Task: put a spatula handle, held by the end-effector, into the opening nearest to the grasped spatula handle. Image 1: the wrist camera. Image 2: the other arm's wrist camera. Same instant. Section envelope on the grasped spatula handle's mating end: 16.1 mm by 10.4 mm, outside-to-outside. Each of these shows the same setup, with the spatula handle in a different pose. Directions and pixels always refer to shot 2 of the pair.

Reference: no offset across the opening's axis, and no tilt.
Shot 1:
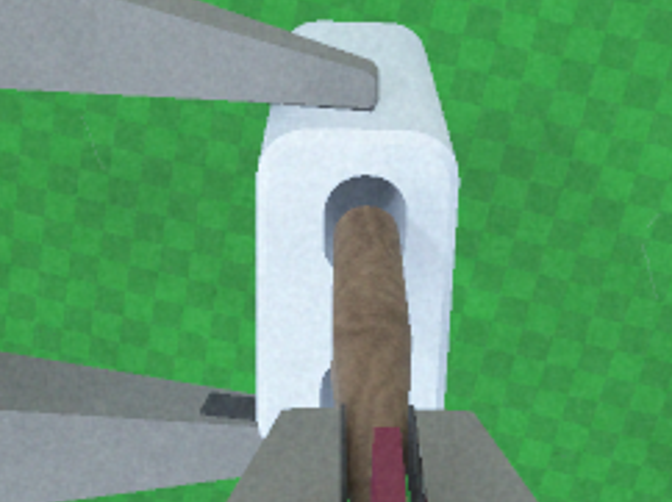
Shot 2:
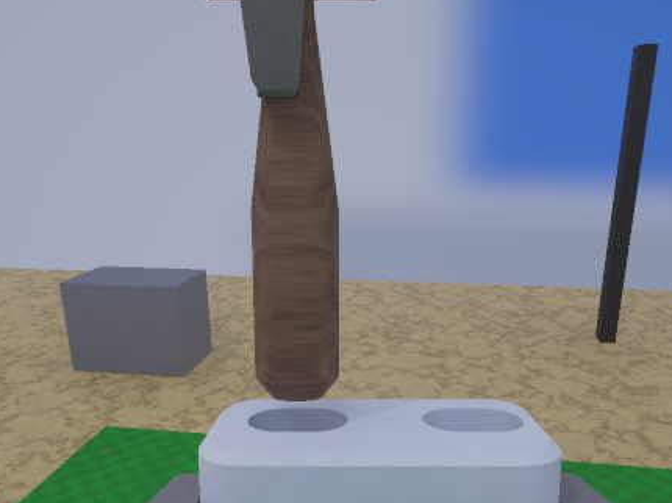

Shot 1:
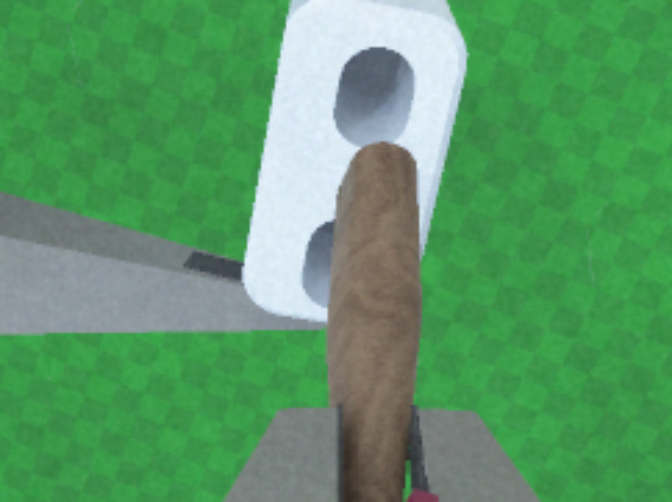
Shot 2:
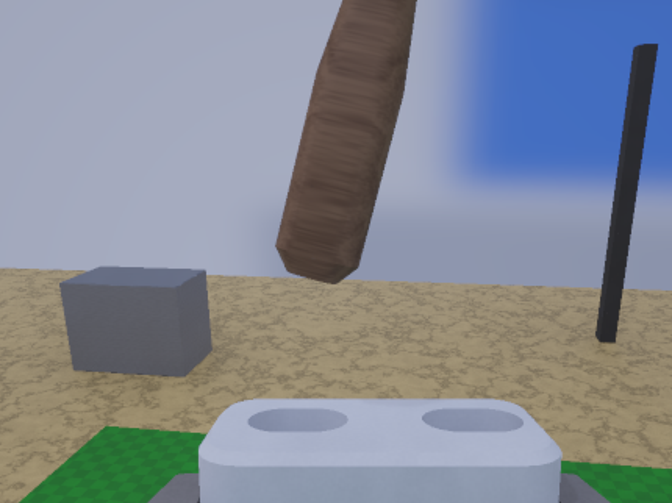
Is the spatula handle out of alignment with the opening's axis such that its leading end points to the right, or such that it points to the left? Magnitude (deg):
14° left
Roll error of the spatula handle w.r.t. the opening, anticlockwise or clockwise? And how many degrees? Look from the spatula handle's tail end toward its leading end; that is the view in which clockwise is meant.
10° clockwise
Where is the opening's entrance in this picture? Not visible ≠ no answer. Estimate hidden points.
(298, 419)
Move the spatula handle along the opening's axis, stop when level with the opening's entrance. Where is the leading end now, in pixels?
(313, 419)
